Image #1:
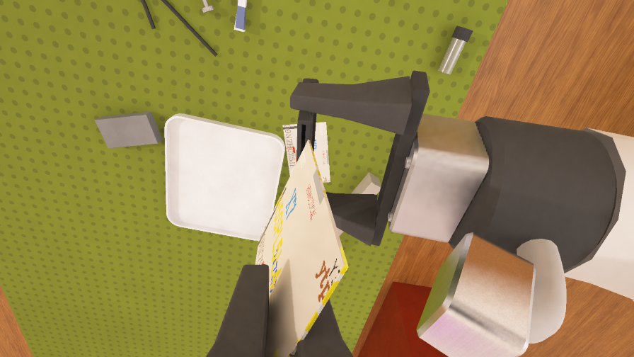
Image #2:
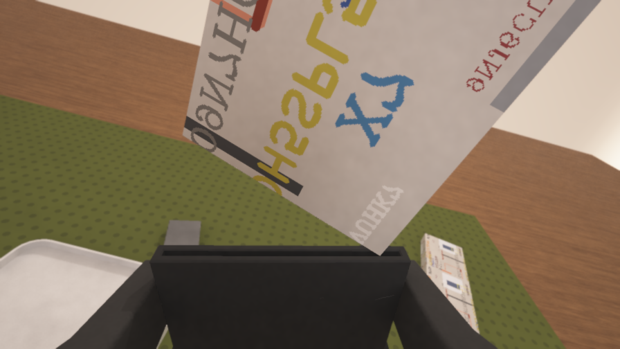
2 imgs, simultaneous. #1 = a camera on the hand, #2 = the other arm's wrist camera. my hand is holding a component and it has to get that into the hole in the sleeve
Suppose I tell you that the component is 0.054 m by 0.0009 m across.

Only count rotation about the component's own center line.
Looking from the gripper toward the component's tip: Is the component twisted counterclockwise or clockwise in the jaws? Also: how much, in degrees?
Clockwise, 23°
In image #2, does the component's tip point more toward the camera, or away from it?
Away
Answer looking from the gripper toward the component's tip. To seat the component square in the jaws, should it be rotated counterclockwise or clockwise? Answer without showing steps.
Counterclockwise
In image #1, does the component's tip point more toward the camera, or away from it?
Away
